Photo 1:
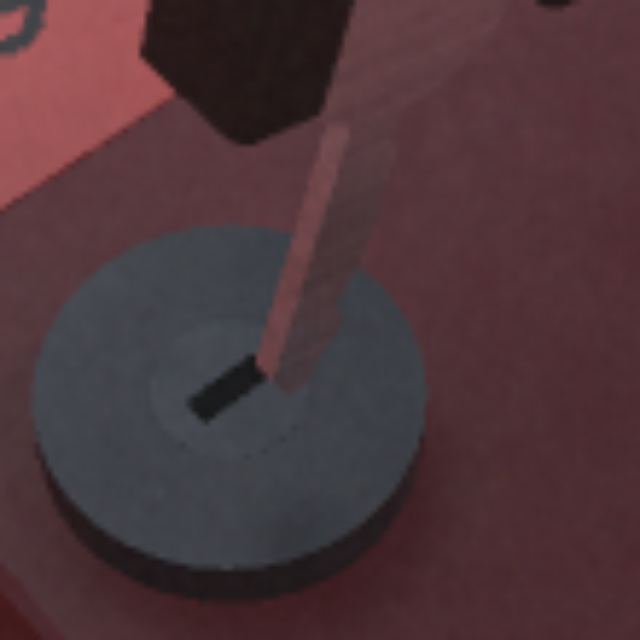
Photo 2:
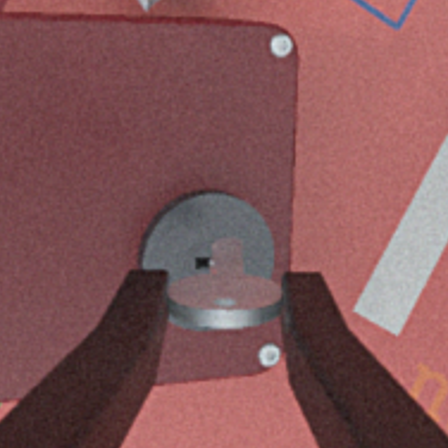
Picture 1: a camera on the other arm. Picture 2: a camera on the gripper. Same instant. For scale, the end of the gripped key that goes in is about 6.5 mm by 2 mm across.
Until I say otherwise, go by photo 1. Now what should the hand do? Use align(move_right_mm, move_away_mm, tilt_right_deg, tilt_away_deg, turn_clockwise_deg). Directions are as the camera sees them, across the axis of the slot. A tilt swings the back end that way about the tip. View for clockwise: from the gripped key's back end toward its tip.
align(-4.5, 6.1, -12, -13, 1)
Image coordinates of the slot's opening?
[229, 388]
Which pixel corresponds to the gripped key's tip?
[287, 382]
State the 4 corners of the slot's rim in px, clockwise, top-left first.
[184, 402], [253, 353], [274, 374], [204, 424]
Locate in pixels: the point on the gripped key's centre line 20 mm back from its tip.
[348, 189]
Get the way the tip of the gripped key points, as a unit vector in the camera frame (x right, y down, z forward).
[-0.20, 0.76, 0.62]
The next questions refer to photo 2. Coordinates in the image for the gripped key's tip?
[227, 241]
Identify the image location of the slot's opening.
[210, 262]
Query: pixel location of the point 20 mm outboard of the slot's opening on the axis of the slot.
[236, 286]
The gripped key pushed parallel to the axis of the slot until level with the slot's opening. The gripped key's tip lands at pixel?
[212, 229]
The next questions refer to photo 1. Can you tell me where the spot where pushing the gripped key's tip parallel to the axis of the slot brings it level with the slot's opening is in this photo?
[286, 455]
